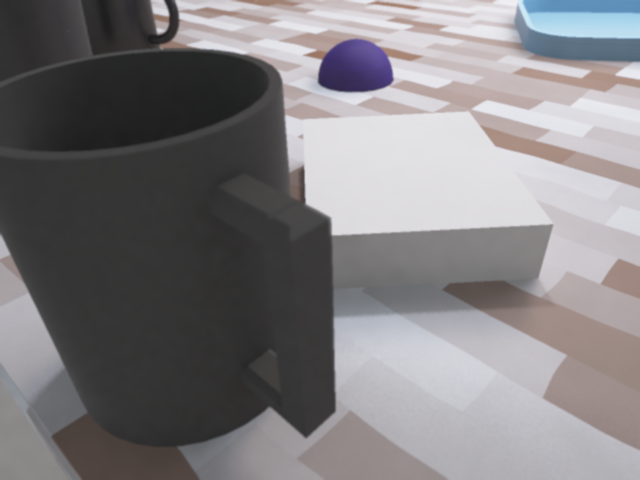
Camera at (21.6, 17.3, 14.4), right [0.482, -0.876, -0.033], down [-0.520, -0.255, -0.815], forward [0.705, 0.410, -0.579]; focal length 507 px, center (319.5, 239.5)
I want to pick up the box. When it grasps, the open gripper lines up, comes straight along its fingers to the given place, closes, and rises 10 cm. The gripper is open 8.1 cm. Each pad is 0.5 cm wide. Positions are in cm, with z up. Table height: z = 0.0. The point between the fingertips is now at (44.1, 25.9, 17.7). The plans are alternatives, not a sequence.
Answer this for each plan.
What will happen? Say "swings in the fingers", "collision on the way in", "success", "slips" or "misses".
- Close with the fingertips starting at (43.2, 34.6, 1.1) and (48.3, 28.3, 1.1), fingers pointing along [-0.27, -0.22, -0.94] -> collision on the way in
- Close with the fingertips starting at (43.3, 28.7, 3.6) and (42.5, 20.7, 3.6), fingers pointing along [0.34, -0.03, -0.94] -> misses
